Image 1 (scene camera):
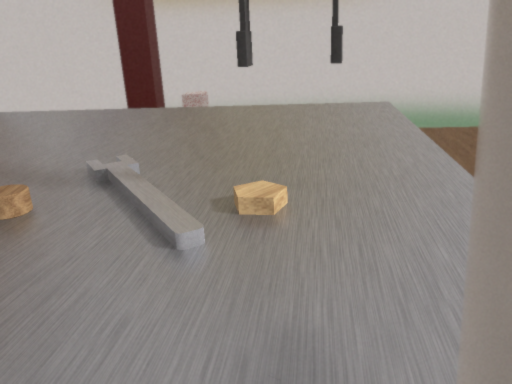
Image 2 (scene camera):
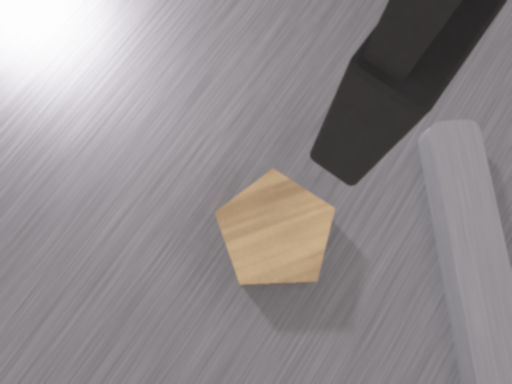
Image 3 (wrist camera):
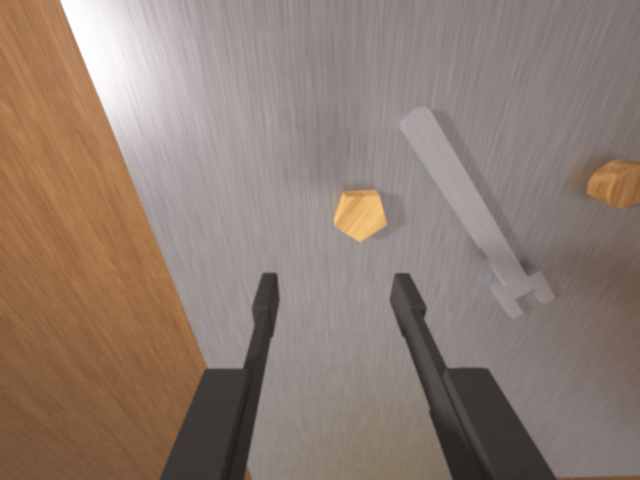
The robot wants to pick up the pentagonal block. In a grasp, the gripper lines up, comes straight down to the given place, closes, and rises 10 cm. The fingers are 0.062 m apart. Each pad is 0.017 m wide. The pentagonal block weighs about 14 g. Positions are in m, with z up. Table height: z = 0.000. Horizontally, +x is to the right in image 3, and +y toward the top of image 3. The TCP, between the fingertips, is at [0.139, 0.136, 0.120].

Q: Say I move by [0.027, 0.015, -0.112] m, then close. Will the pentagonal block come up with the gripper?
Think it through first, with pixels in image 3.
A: Open fingertips: [323, 192] and [392, 193]
Their height above the table: 0.007 m
Way in: clear.
The fingers overlap it by 0.008 m from their tips.
Width at the pads: 0.034 m
Once gripped, the pads press on it about 20° from head-on.
Weight: about 14 g
Center of mass: [360, 214], 0.018 m horizontally from the middle of where it's gripped
The pads can hold that.
Answer: Yes.
